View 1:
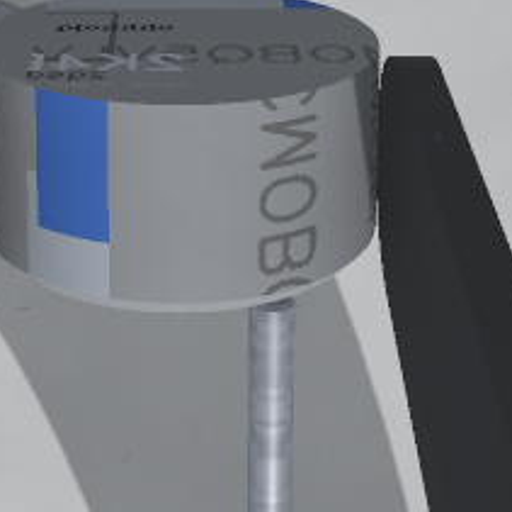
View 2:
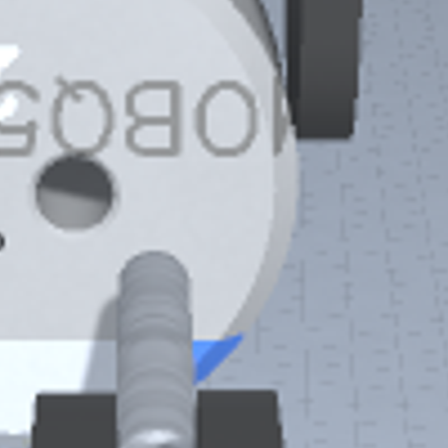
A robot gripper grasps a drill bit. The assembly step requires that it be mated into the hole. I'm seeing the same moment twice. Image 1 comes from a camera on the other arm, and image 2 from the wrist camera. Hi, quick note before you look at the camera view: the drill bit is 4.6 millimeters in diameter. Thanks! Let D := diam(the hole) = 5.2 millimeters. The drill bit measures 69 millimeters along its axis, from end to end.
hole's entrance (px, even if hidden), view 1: (221, 228)
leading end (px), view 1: (271, 297)
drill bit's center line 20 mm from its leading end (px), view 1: (269, 478)
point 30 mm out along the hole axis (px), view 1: (219, 506)
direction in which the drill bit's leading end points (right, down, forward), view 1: [0.00, -0.98, -0.18]
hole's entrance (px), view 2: (74, 196)
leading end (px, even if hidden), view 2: (153, 282)
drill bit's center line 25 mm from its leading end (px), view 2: (156, 430)
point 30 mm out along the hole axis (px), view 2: (63, 356)
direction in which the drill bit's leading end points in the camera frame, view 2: [0.00, -0.27, 0.96]
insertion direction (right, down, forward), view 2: [0.00, -0.27, 0.96]
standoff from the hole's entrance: 8.7 mm
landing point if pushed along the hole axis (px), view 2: (153, 239)
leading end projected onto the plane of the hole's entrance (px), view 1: (272, 215)

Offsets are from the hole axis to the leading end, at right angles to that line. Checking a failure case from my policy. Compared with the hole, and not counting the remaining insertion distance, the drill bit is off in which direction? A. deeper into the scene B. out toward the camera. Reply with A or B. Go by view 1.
A

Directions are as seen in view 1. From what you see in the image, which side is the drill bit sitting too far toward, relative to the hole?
The right

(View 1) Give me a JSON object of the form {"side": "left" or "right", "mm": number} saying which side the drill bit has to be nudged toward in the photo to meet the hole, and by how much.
{"side": "left", "mm": 5.1}

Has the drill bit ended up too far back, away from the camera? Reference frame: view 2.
Yes
